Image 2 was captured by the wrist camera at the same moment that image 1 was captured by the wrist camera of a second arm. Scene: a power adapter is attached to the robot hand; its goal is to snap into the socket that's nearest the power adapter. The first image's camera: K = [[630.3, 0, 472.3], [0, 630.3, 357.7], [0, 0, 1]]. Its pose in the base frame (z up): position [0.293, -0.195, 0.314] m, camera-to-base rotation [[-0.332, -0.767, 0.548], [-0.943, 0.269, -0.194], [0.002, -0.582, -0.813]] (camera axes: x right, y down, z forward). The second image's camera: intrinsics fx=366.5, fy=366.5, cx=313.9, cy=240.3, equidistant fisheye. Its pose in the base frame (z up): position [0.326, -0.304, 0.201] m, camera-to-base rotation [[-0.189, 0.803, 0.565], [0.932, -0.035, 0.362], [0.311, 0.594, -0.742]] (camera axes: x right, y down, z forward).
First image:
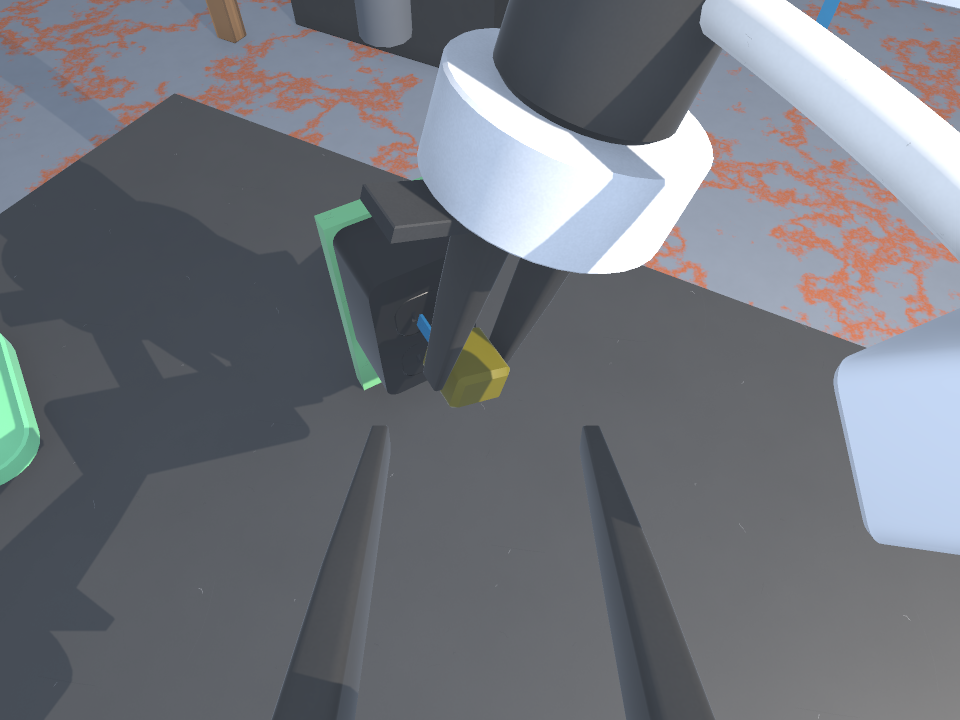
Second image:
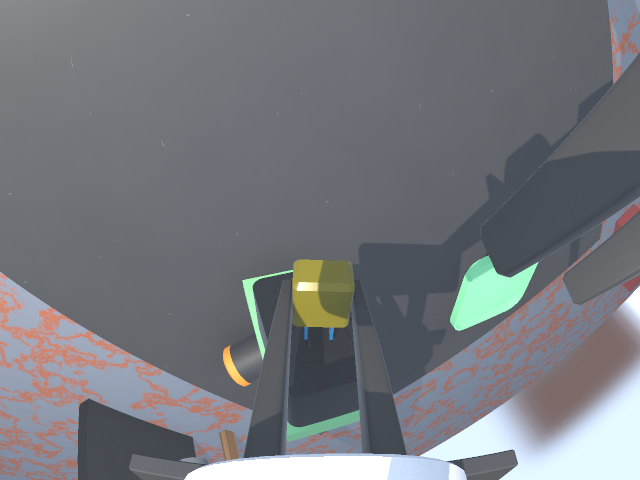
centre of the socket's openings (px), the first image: (426, 311)
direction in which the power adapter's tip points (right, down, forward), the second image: [-0.04, 0.76, 0.64]
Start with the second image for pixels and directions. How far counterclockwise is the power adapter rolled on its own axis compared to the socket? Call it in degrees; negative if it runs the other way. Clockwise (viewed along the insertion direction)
-18
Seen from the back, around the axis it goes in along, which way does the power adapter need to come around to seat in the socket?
Counterclockwise
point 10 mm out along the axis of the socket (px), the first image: (436, 326)
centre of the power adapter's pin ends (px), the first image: (431, 316)
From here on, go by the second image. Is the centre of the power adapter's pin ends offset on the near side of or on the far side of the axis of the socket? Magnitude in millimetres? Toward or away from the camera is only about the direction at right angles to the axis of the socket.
0 mm
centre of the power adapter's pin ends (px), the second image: (318, 335)
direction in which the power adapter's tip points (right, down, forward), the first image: [-0.49, -0.69, 0.54]
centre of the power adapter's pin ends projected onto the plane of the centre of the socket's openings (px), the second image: (318, 339)
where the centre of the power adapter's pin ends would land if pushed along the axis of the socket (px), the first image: (427, 311)
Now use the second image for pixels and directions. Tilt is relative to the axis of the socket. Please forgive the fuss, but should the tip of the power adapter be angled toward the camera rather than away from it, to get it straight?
Yes
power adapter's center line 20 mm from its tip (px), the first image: (452, 347)
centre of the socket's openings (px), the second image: (319, 339)
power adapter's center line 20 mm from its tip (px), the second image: (320, 311)
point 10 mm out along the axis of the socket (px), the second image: (320, 328)
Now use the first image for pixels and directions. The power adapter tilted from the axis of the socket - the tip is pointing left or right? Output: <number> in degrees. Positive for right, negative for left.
0
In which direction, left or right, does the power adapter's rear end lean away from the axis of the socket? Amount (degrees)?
0°
